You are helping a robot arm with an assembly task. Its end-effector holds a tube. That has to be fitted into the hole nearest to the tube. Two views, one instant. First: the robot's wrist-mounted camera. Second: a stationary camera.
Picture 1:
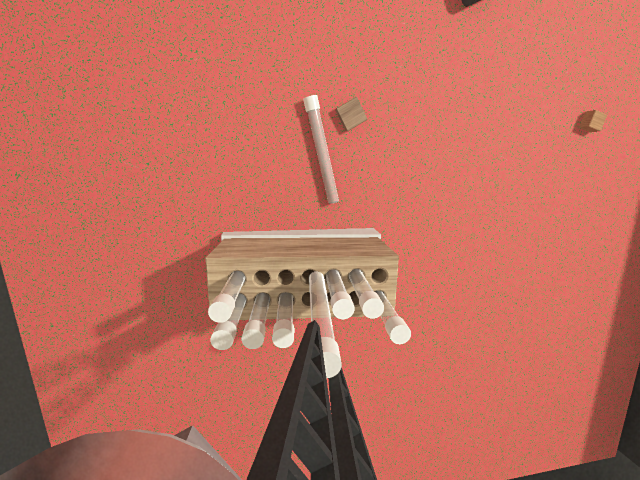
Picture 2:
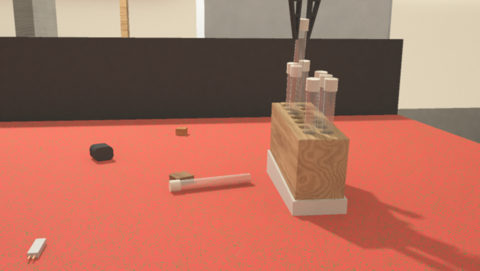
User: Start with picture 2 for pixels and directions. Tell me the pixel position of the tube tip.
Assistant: (294, 109)
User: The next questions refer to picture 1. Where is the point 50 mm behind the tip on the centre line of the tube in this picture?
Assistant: (320, 311)
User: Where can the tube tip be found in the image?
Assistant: (316, 277)
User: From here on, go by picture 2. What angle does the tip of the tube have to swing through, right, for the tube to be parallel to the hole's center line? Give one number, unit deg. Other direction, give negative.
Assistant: 2
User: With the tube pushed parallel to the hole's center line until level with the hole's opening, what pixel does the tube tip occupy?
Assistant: (293, 116)
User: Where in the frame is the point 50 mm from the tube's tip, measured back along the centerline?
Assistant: (298, 64)
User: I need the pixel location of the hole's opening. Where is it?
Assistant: (297, 117)
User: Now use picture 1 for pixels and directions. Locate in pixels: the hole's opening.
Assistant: (309, 277)
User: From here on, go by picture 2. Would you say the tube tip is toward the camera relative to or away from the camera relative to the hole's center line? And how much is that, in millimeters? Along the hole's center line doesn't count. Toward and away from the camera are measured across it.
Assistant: Away, 3.9 mm
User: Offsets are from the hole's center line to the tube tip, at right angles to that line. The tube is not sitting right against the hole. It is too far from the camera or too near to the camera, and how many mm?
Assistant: Too far from the camera, by 3.9 mm.
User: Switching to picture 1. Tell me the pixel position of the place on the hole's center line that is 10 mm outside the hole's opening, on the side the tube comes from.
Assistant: (310, 282)
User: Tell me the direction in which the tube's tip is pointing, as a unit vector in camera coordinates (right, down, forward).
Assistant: [-0.05, -0.26, 0.96]
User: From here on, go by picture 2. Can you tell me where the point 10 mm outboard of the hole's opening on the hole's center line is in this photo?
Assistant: (297, 108)
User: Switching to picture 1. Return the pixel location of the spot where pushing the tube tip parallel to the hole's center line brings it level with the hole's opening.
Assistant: (315, 274)
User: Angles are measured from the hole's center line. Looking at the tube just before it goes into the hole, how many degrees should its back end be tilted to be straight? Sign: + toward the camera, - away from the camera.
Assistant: +2°
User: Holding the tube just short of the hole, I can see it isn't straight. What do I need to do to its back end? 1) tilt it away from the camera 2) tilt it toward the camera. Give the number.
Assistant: 2
